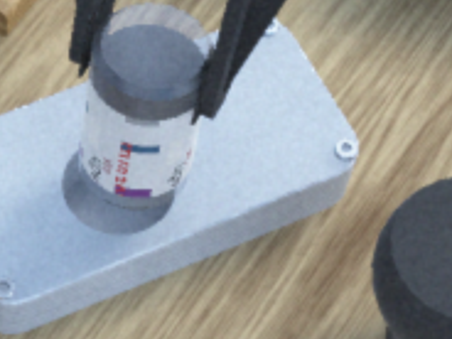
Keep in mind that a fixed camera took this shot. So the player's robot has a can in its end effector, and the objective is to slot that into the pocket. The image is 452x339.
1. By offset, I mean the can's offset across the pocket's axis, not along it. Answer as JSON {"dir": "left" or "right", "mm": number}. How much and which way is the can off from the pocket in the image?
{"dir": "right", "mm": 3}
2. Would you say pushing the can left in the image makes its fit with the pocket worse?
No
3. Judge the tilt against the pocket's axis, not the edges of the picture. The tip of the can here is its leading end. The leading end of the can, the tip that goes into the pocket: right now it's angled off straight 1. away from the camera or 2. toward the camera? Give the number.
2
